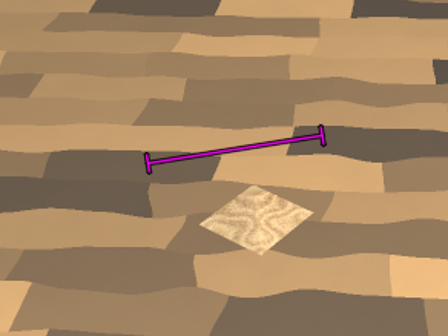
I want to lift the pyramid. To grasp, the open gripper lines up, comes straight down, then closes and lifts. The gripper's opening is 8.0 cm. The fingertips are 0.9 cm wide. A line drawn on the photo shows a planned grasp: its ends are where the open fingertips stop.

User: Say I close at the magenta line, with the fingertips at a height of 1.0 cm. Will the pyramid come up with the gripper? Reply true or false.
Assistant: false
